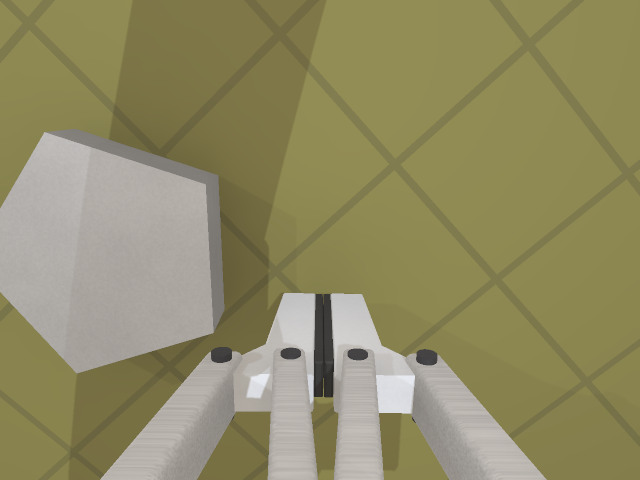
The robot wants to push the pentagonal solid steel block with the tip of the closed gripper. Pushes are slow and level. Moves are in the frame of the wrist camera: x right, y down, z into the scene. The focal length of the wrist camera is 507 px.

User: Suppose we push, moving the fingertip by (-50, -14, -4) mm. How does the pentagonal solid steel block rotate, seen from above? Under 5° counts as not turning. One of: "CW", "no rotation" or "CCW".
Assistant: no rotation

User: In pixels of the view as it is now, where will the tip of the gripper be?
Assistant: (153, 263)

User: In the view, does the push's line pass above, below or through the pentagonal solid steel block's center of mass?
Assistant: Through it

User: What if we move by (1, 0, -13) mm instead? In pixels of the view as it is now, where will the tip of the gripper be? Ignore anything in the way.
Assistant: (326, 313)
